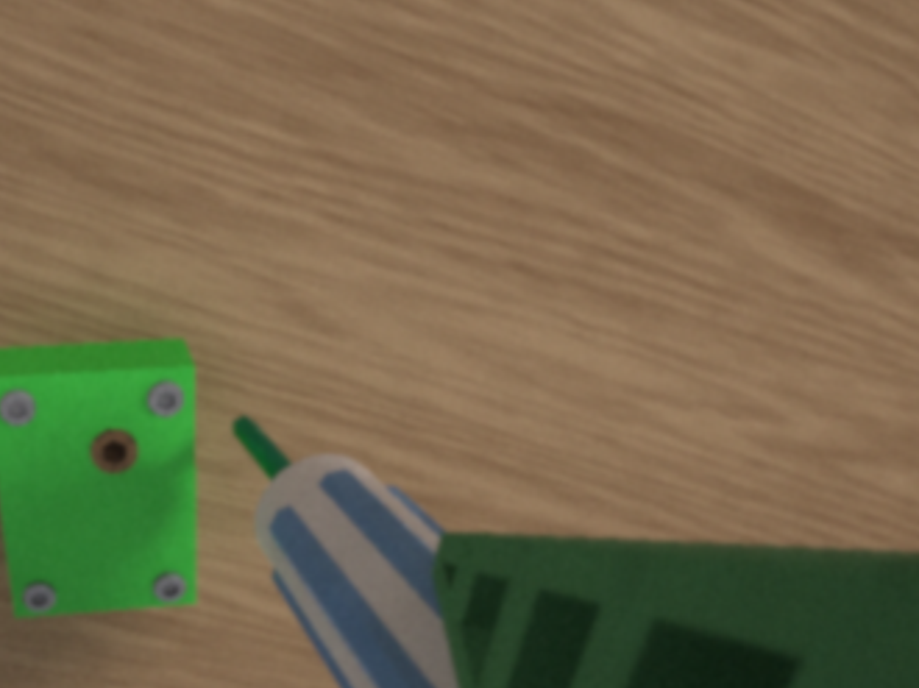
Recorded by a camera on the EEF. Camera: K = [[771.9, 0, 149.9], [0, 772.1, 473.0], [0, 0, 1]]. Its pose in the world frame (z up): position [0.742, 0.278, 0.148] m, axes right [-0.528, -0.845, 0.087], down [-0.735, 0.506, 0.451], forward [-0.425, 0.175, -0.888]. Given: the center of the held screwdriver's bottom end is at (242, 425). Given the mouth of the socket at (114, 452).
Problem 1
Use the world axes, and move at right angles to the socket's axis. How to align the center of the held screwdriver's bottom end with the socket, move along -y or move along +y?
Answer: +y
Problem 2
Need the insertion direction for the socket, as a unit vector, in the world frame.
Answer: [0.00, 0.00, -1.00]
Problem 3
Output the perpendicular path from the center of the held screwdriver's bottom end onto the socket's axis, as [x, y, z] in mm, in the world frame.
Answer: [7.1, 22.5, 0.0]
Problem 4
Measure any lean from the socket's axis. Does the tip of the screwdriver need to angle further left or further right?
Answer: Further right
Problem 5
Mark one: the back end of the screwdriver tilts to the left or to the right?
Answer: right
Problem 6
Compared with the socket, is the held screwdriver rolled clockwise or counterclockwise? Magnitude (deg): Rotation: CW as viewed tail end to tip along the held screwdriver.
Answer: Unclear from this view: probably between 15.0 deg clockwise and 16.0 deg counterclockwise. A closer look or another angle would help.
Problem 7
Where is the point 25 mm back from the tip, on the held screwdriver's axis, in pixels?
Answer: (293, 485)
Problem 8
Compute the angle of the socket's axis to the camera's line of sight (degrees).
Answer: 25.4
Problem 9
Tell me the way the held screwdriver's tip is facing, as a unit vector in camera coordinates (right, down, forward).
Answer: [-0.20, -0.42, 0.89]
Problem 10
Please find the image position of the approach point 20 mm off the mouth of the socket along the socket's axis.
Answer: (120, 505)
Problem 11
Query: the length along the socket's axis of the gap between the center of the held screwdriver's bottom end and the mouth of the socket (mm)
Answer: 3
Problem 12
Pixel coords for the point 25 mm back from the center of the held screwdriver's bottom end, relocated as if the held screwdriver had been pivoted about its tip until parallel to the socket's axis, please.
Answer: (274, 491)
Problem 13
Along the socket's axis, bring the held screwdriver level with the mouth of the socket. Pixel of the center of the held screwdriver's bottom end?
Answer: (239, 418)
